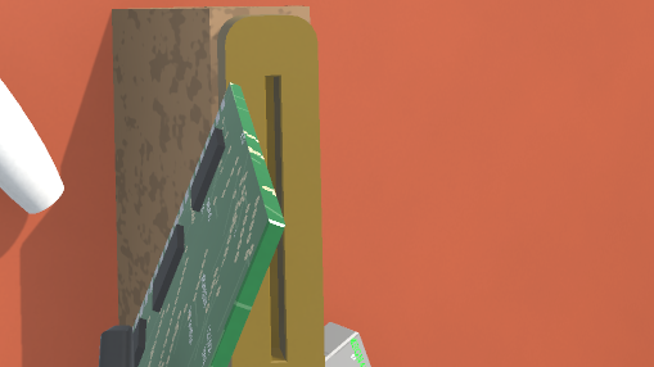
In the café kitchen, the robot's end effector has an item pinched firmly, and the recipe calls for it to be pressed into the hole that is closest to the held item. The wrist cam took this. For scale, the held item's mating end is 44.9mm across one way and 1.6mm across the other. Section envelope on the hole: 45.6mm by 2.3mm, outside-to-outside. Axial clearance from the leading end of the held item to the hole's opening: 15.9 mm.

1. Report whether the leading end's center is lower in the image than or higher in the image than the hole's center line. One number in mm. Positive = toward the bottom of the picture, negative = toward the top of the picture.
-2.6
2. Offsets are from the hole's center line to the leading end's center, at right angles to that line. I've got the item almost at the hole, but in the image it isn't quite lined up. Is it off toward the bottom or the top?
top
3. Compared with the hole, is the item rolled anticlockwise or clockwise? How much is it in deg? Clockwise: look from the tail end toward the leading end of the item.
22° clockwise
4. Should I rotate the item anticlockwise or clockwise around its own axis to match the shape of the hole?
anticlockwise
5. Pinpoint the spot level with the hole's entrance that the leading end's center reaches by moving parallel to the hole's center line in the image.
[171, 204]
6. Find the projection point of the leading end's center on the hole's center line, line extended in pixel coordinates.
[294, 243]
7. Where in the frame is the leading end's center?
[177, 227]
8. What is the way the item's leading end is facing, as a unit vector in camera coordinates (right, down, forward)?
[-0.01, -0.13, 0.99]
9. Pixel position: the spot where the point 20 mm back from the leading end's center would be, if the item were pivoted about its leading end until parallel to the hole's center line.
[189, 265]
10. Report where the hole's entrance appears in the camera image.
[275, 219]
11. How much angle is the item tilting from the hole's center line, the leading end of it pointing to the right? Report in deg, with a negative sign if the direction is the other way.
3
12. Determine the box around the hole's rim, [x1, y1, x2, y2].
[265, 76, 285, 361]
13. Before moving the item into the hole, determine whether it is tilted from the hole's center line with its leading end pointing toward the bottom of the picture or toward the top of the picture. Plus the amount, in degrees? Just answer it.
8° up
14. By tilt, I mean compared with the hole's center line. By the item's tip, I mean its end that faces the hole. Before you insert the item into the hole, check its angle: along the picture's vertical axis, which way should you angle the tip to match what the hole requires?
Down
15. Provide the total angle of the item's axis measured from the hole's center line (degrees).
8
